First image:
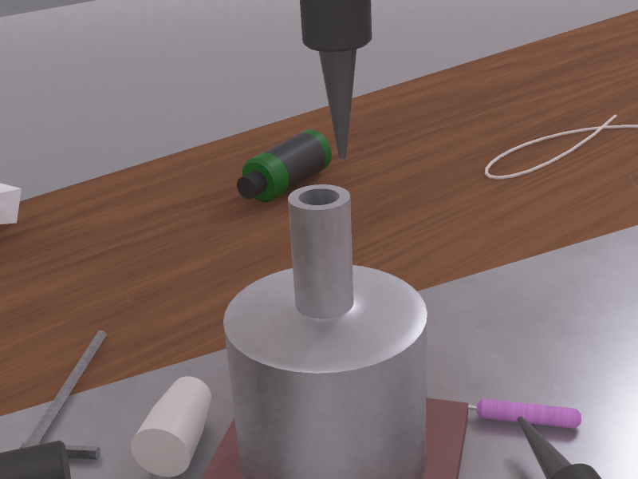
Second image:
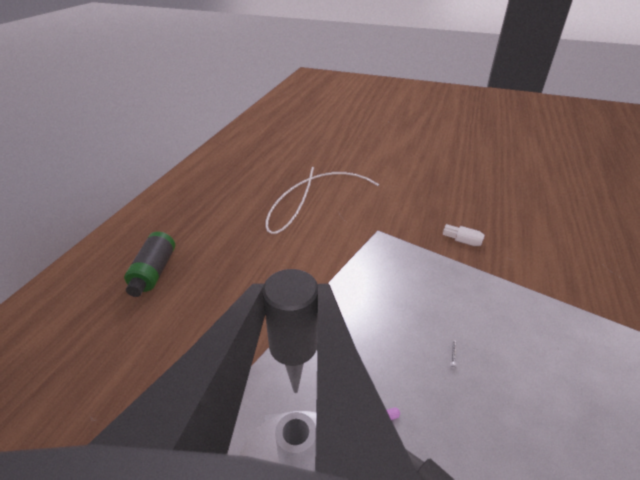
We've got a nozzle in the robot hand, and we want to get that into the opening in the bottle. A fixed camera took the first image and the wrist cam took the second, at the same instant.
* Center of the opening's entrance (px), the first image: (319, 196)
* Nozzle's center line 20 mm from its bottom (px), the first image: (339, 95)

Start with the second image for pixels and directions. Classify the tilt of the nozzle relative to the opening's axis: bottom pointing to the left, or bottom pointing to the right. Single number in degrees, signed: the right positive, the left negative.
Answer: 0

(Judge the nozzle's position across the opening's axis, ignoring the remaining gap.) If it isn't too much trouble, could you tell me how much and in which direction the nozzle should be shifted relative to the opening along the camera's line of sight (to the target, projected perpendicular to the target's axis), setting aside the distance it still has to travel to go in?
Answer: 16 mm toward the camera

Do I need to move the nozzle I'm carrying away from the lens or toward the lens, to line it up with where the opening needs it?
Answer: I need to move it toward the lens.
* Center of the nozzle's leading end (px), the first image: (342, 157)
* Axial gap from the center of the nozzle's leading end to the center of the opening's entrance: 6 mm
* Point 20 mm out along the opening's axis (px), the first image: (315, 132)
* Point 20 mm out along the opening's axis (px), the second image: (294, 408)
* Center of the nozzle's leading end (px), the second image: (295, 391)
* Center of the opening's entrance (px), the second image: (295, 431)
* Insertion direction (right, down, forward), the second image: [0.00, 0.78, 0.63]
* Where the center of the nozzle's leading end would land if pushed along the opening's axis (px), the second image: (296, 398)

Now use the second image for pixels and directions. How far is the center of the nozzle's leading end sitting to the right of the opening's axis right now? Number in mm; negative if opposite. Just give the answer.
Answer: 1
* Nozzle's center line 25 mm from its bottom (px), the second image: (294, 360)

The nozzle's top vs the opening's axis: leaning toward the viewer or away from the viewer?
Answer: Toward

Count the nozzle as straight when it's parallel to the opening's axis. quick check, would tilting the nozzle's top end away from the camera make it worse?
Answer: no
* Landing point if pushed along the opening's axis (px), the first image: (343, 177)

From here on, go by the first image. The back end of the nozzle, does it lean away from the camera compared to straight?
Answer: No

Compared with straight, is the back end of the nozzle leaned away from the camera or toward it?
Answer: Toward the camera
